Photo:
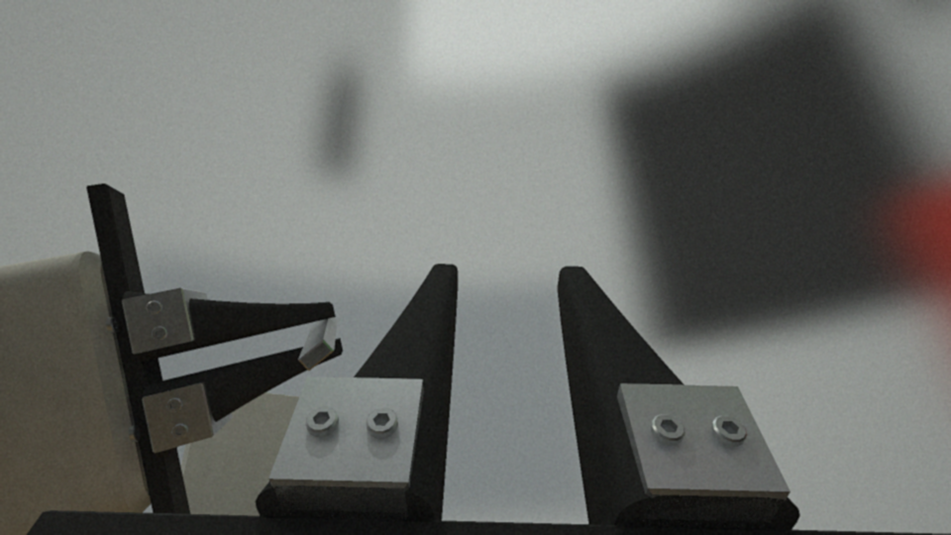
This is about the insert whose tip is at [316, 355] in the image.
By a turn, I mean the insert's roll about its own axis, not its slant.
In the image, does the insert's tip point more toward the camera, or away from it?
toward

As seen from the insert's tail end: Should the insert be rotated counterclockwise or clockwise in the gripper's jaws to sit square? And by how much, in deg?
counterclockwise, 27°
